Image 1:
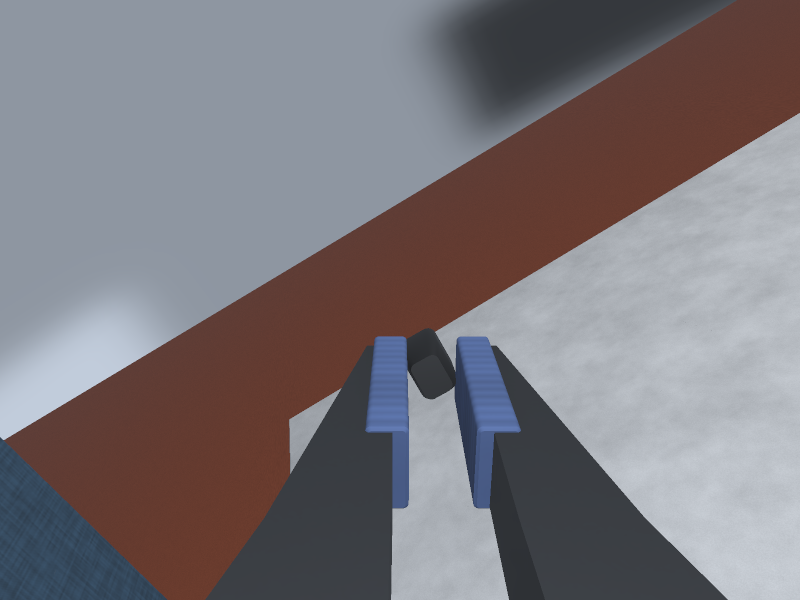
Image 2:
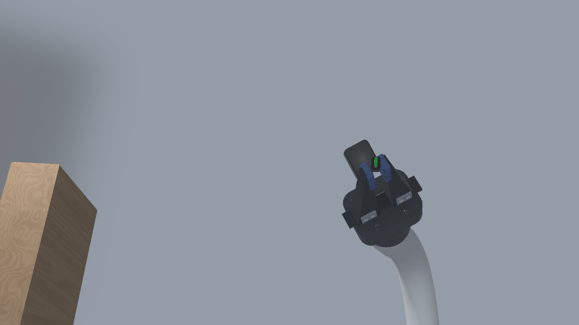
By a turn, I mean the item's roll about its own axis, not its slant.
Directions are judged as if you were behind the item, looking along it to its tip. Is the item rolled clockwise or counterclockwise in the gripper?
Counterclockwise
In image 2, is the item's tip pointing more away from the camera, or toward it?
Toward
